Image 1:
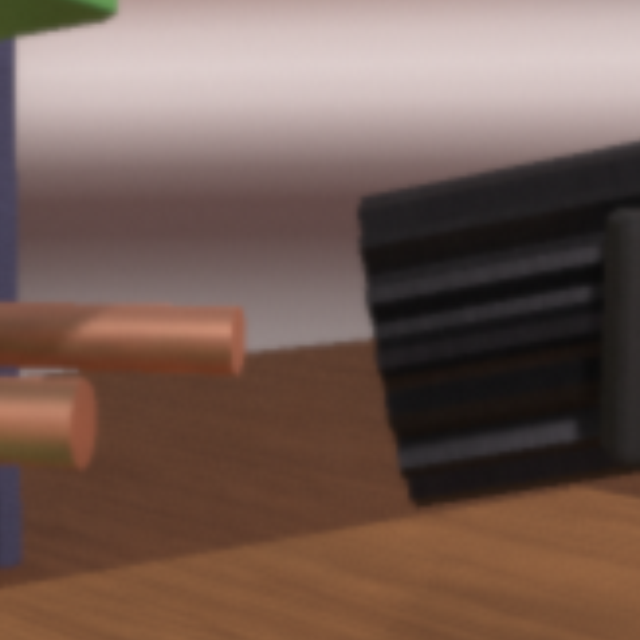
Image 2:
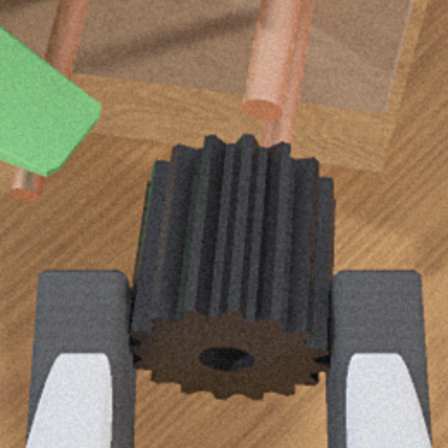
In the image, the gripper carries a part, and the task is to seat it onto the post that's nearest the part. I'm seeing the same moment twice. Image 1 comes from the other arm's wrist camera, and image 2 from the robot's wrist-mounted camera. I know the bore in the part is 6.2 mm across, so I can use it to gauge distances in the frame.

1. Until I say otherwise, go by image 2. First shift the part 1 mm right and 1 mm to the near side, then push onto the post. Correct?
No. Tilt the part's tail end 4° left and 12° to the far side, pivoting on its leading end. Then make that move, and slide it straight on.
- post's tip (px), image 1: (238, 340)
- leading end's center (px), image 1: (388, 352)
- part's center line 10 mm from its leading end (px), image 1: (530, 327)
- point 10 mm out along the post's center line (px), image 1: (373, 344)
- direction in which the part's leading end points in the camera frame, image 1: [-0.94, 0.17, 0.30]
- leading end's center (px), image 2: (241, 192)
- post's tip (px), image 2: (262, 109)
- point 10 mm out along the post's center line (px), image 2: (249, 182)
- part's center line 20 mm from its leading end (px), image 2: (228, 340)
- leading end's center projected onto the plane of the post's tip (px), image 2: (255, 110)
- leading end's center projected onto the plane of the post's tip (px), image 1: (235, 348)
